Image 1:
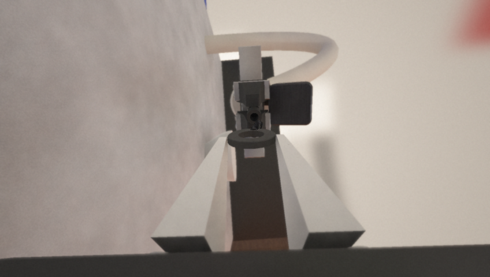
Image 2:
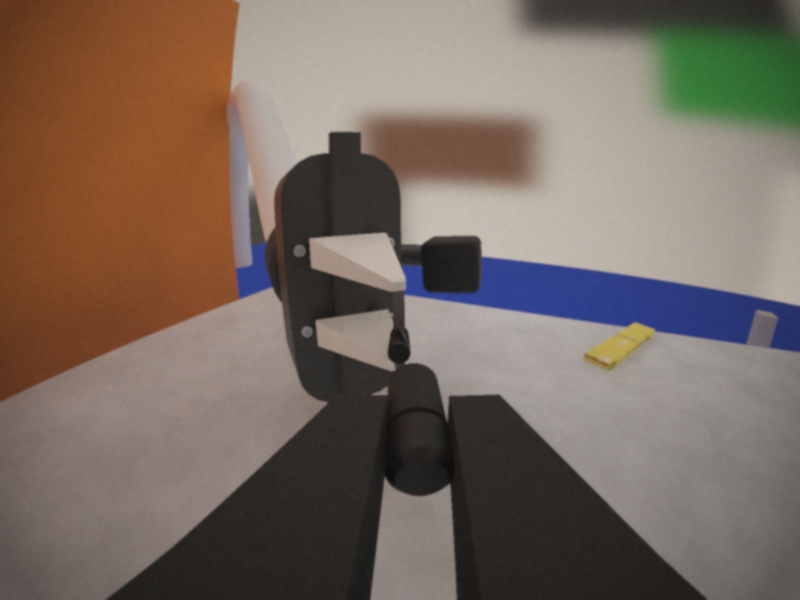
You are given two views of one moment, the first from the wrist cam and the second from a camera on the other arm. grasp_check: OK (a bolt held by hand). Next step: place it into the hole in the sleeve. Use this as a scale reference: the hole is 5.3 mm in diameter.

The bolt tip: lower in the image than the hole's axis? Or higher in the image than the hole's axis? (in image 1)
Lower
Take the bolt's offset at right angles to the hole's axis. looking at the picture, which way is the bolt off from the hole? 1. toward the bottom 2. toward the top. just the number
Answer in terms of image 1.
1
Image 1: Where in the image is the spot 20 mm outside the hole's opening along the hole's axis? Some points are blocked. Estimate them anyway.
(255, 124)
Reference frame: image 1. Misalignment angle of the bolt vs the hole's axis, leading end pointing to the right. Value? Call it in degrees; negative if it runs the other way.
10
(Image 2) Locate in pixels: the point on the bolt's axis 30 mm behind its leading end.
(399, 326)
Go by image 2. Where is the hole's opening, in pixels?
(412, 385)
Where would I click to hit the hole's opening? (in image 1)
(254, 117)
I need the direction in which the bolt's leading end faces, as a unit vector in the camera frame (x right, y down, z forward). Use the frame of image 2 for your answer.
[-0.01, 0.09, -1.00]
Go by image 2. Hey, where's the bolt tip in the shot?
(399, 353)
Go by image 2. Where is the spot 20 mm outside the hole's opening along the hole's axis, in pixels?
(408, 342)
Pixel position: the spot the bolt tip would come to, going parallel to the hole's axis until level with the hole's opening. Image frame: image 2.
(399, 374)
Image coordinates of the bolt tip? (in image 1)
(258, 124)
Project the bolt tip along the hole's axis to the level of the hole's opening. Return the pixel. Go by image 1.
(258, 120)
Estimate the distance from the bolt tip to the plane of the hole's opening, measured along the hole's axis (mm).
9.1 mm
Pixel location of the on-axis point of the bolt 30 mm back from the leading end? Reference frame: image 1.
(249, 140)
